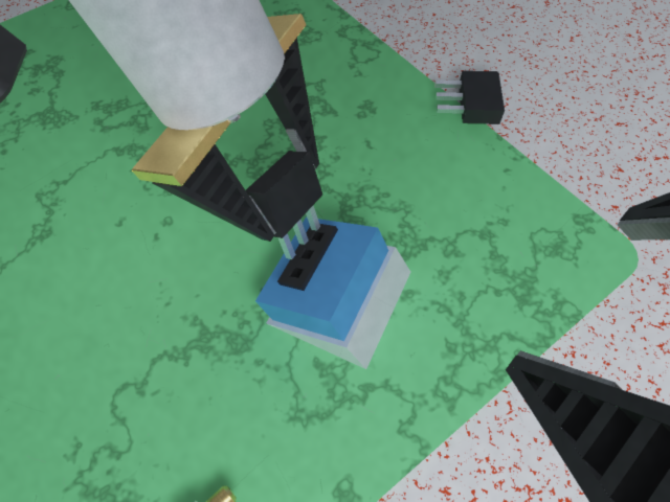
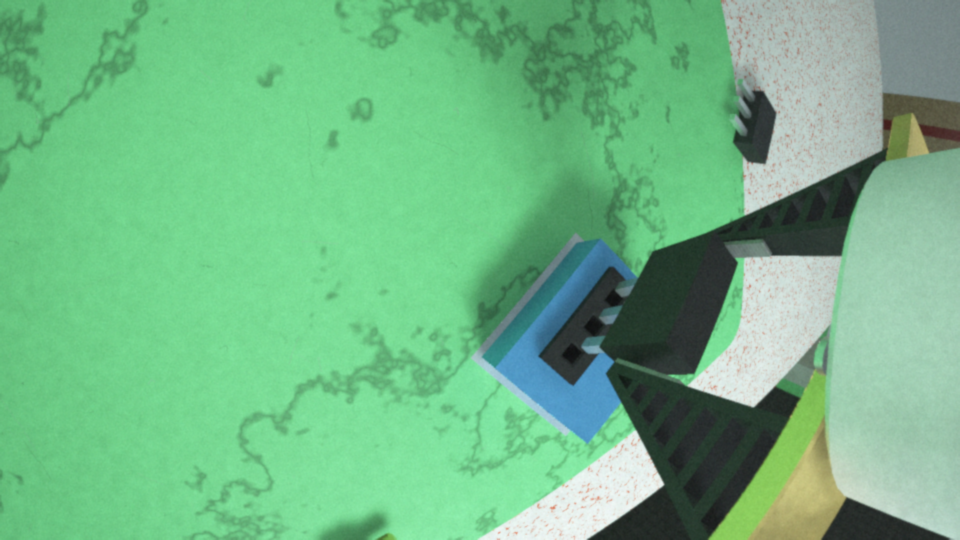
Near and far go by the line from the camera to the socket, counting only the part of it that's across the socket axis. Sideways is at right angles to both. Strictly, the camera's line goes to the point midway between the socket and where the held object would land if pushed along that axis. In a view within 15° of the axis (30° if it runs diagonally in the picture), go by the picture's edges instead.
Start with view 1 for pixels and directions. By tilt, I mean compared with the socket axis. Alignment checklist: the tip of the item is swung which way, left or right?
left

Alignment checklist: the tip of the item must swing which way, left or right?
right

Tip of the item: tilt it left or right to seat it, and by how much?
Right by 10.9°

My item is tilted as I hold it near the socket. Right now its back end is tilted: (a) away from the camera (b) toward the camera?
a

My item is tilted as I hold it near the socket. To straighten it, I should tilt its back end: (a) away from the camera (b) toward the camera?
b

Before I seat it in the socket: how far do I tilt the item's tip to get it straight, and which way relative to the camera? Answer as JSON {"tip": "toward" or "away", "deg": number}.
{"tip": "away", "deg": 8.2}

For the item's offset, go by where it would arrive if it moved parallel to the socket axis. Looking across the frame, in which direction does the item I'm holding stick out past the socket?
To the right.

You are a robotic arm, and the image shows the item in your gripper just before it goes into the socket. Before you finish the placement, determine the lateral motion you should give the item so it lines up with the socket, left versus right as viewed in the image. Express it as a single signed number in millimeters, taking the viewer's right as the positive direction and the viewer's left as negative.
-2 mm

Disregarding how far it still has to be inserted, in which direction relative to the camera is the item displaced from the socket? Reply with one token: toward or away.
away

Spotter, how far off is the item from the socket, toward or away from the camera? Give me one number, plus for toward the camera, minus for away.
-3 mm

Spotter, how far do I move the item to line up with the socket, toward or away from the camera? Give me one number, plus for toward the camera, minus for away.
+3 mm
